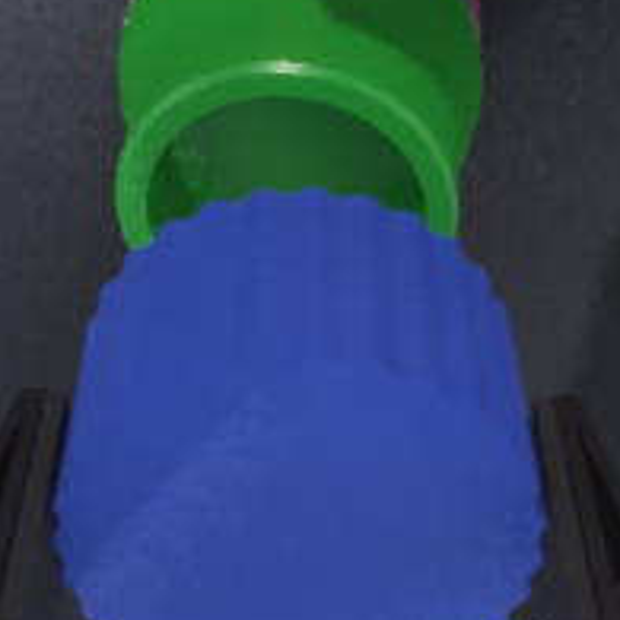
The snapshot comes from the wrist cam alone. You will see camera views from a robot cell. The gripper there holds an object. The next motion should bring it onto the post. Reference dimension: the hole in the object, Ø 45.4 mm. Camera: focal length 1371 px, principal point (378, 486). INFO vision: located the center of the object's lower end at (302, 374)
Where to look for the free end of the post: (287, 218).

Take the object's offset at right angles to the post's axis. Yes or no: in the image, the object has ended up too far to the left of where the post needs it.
No

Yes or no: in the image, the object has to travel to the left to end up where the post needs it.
Yes

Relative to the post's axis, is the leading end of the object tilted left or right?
Left

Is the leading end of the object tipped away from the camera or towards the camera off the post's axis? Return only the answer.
Away

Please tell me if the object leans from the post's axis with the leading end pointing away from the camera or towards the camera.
Away

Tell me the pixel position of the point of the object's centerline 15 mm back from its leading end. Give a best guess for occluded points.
(301, 460)

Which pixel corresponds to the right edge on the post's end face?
(449, 236)

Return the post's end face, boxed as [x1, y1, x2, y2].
[122, 74, 450, 340]

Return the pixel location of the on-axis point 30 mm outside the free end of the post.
(270, 379)

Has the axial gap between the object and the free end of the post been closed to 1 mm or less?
No

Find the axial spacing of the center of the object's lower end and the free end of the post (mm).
27.9

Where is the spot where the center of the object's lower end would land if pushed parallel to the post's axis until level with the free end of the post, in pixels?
(314, 226)
